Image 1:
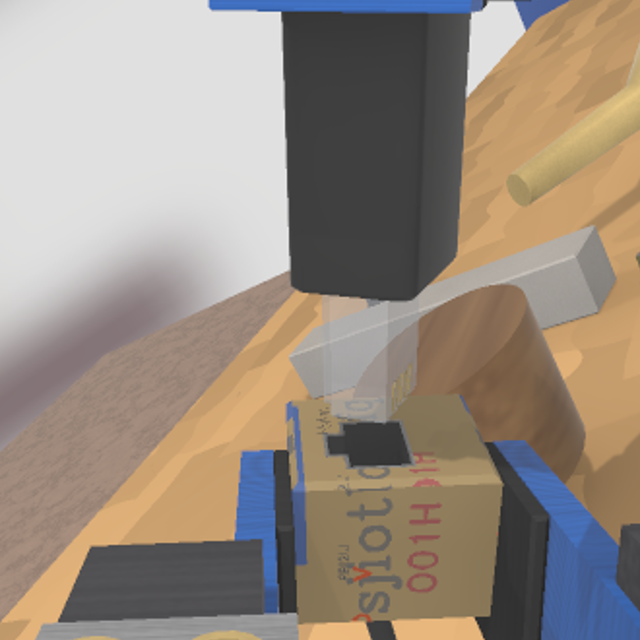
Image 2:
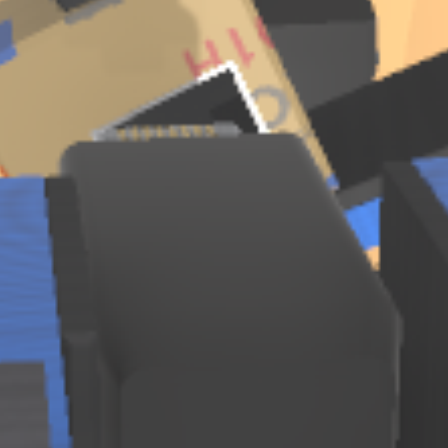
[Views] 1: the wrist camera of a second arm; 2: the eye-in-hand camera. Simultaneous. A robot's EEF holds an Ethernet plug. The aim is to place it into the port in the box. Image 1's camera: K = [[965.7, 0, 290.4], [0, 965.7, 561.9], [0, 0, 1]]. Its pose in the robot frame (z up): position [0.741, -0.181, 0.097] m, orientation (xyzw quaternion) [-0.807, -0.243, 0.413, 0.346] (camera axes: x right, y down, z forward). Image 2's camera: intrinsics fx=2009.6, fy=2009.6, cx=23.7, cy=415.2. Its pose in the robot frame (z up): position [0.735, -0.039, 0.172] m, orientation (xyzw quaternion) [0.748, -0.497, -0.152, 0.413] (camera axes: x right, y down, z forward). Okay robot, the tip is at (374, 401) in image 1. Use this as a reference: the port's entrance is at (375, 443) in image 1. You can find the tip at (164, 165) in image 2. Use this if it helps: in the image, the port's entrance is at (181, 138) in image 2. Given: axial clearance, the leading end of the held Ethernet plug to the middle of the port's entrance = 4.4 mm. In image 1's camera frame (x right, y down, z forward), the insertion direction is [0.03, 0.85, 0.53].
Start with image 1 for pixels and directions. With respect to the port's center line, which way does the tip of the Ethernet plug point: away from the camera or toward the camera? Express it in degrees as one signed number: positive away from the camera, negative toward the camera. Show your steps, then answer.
If it were straight, the Ethernet plug would be seen about 67° from end-on
It's seen about 67° from end-on
Its rear end leans 67 - 67 = 0°
Answer: 0
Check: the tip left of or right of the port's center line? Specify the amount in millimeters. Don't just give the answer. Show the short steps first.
Tip at (374, 401), port at (375, 443)
Gap along the axis ≈ 4.4 mm
Pushed straight in, it lands at (374, 436)
Its miss has a component of 1.8 px left
Scale that way ≈ 8.35 px/mm
Offset = 1.8 / 8.35 = 0.2 mm
Answer: Left, 0.2 mm
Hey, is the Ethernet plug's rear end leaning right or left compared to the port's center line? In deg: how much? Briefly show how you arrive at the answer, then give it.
Tip at (374, 401)
30 mm back along its center line: (378, 127)
If it were straight, that would be at (379, 127)
The difference has a component of 0.9 px left
At about 9.85 px/mm, that's 0.9 / 9.85 = 0.1 mm
Its rear end leans asin(0.1 / 30) = 0° that way
Answer: 0°
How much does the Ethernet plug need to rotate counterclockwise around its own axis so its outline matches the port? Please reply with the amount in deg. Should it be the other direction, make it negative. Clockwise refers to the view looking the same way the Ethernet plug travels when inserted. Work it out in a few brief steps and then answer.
Across its tip, its midline runs from (339, 397) to (410, 406)
Matched to the port, that would run from (337, 403) to (411, 400)
So it's rolled about 25° clockwise
Answer: 25
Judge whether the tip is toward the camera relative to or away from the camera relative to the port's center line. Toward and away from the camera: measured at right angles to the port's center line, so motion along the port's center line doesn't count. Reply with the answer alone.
Away
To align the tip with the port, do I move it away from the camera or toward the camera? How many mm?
Toward, 2.1 mm
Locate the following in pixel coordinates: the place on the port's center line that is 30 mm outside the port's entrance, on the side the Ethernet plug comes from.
(380, 177)
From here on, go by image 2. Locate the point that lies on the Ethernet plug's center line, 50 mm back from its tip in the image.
(246, 423)
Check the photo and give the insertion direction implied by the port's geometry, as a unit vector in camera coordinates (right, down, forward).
[-0.03, -0.41, 0.91]
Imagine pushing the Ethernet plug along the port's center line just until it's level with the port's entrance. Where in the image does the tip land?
(159, 149)
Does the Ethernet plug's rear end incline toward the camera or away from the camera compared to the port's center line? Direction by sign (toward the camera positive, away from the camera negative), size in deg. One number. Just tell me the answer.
0
